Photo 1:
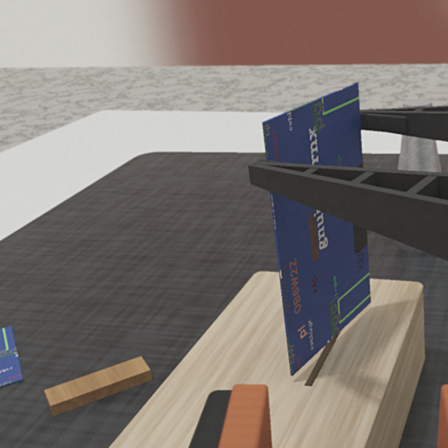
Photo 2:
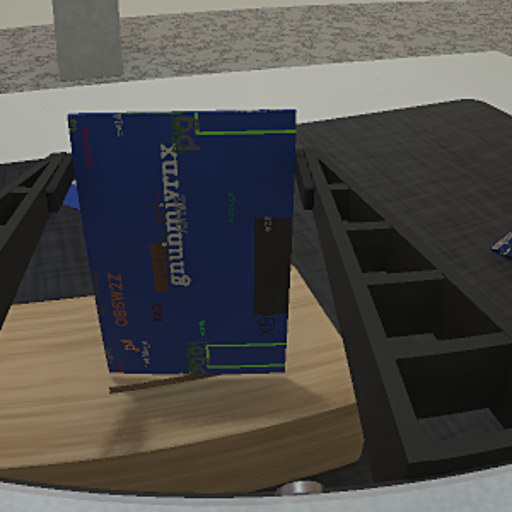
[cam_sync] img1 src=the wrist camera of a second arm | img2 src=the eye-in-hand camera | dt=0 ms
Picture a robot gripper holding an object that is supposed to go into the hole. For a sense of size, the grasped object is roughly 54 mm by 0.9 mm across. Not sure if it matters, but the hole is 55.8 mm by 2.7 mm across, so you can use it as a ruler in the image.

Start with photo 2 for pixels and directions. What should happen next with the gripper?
Roll the object 15 degrees counterclockwise, as seen from its tail end. Shift the object 0.7 mm right and 1.5 mm away from the camera. Then slide it straight in.
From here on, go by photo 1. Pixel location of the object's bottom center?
(334, 336)
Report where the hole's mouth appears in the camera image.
(331, 340)
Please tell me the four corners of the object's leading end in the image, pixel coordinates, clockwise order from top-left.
(292, 373), (367, 304), (369, 304), (295, 374)
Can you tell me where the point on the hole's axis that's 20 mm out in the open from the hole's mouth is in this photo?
(327, 291)
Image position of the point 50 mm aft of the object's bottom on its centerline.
(323, 207)
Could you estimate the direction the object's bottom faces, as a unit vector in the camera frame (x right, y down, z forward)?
[0.06, 0.92, 0.39]
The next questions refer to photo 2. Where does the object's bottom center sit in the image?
(196, 374)
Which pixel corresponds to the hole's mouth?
(198, 375)
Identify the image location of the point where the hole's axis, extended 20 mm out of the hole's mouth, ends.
(195, 329)
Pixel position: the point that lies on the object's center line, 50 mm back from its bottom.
(187, 241)
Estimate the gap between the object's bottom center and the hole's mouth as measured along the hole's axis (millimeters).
2.4 mm
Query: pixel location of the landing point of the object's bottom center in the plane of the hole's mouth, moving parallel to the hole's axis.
(196, 379)
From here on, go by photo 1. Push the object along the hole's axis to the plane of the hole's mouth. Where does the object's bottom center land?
(334, 342)
